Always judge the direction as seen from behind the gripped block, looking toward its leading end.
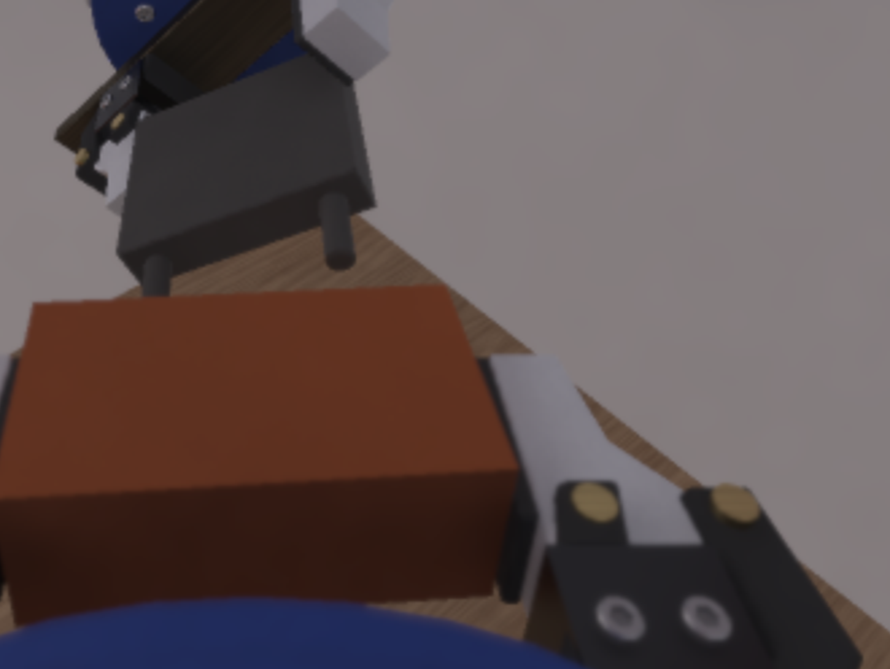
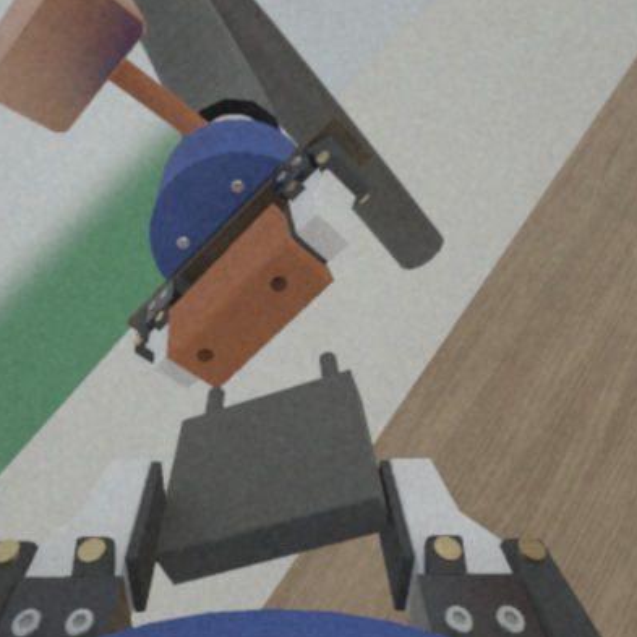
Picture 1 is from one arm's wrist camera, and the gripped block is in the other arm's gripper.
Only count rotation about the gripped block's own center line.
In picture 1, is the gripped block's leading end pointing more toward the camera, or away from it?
Toward

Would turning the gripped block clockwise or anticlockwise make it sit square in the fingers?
Clockwise
